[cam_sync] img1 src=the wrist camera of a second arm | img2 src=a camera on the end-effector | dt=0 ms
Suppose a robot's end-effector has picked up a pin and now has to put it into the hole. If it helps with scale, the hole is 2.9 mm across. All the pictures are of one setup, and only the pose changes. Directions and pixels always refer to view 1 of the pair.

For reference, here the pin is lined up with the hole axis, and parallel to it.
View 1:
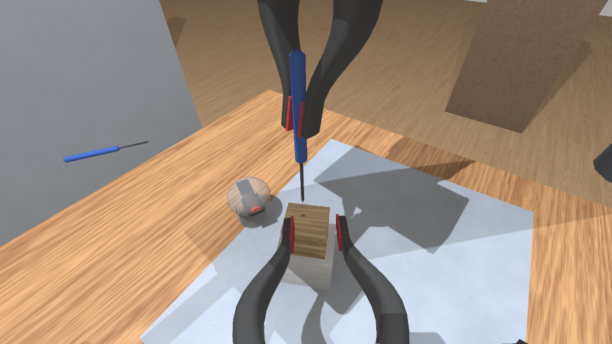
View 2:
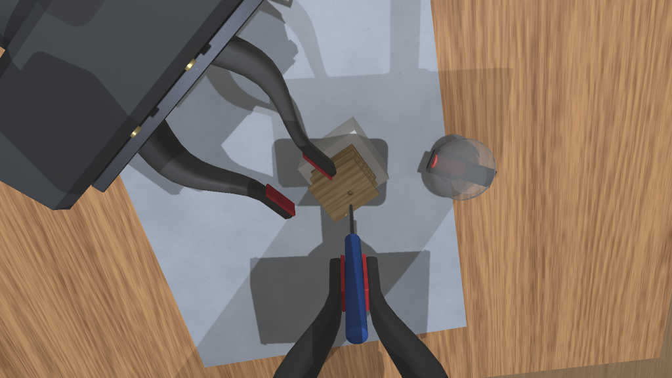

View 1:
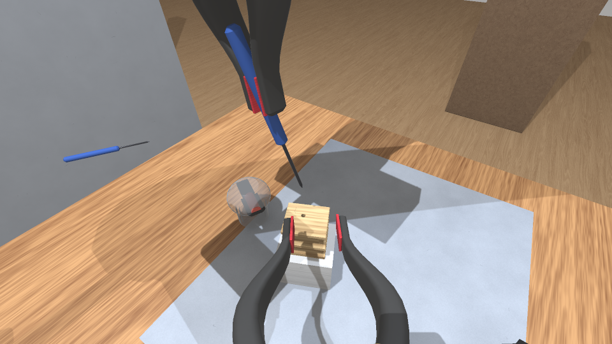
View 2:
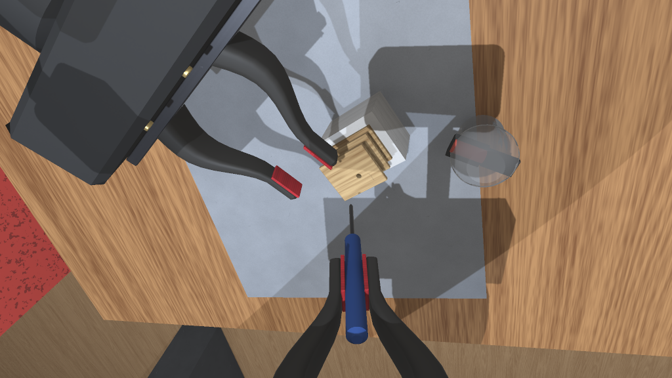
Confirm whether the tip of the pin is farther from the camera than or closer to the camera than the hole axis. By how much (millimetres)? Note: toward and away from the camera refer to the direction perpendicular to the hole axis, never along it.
1.0 mm farther
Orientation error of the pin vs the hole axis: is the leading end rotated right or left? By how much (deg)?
16 degrees right
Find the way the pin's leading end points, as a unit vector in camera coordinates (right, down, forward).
[0.29, 0.71, 0.64]
